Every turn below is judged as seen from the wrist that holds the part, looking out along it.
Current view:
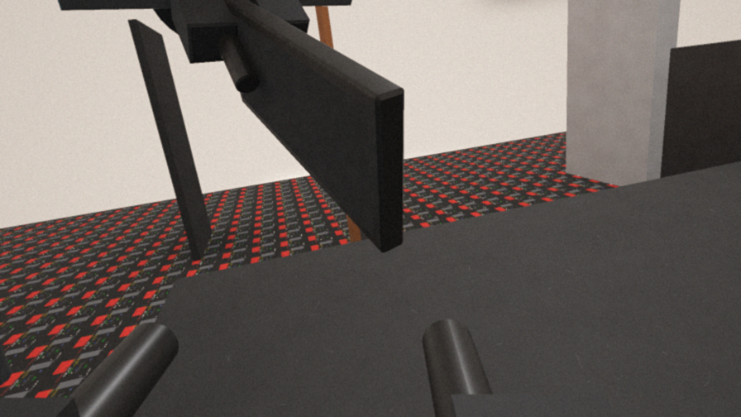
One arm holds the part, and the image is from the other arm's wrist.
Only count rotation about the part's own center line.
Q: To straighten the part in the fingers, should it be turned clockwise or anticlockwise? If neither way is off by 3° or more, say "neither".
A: anticlockwise
